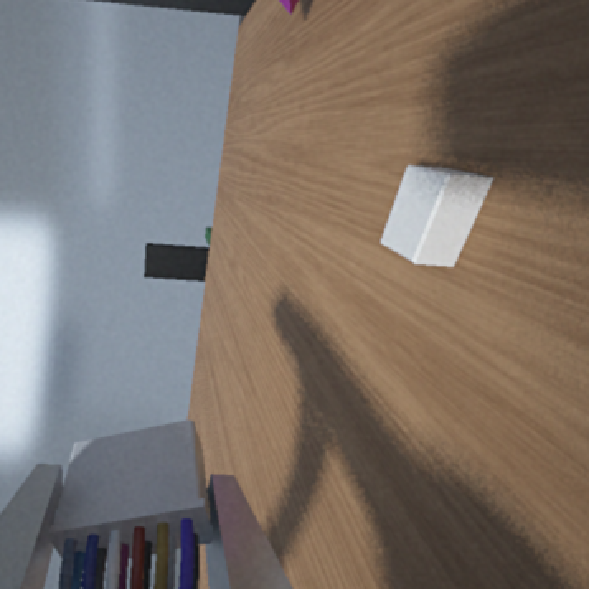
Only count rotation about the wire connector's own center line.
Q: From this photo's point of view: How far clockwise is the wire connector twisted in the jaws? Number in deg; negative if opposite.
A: -20
